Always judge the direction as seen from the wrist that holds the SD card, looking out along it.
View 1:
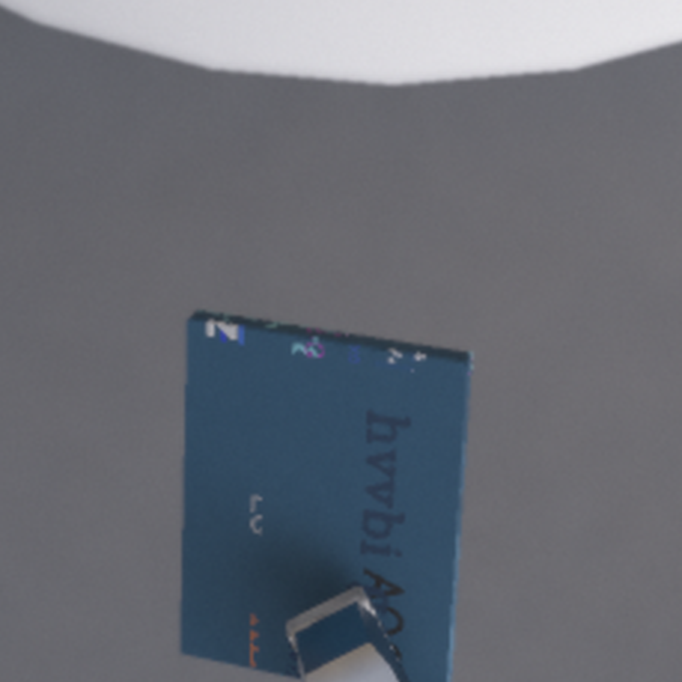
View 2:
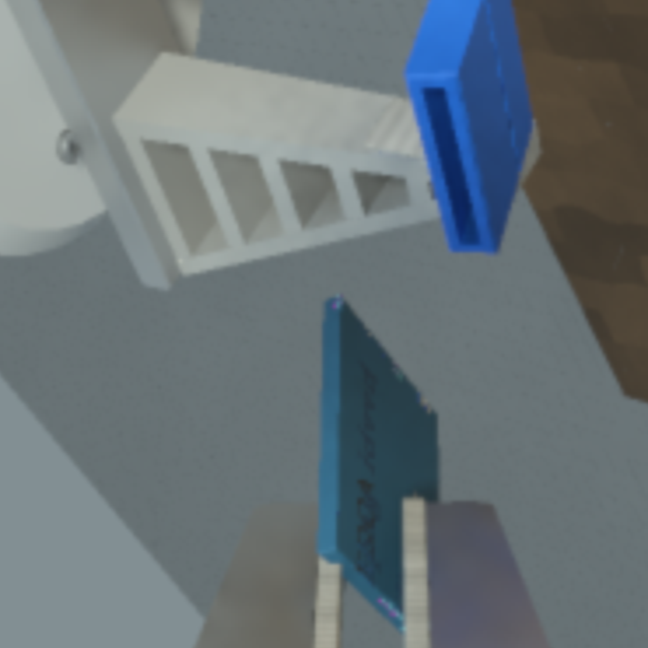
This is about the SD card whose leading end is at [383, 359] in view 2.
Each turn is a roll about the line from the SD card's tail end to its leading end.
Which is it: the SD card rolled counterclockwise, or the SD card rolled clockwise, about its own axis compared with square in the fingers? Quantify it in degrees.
26° counterclockwise
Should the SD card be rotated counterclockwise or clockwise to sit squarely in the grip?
Clockwise
